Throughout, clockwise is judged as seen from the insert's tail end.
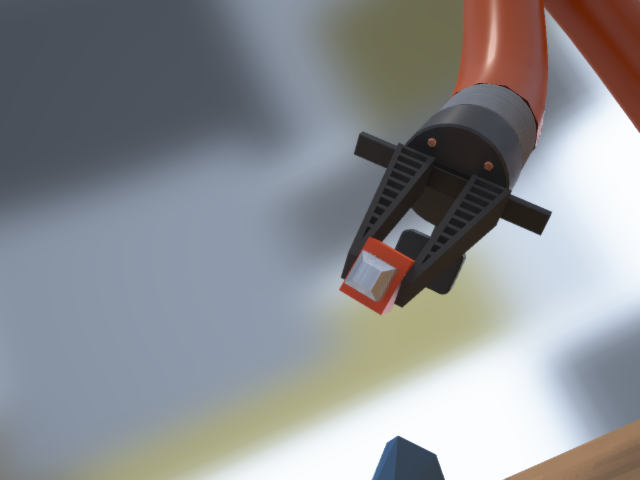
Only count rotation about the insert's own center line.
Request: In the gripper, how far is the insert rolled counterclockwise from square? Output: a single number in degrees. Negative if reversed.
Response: 5

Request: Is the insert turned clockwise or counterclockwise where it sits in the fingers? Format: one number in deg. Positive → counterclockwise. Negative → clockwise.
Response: 5
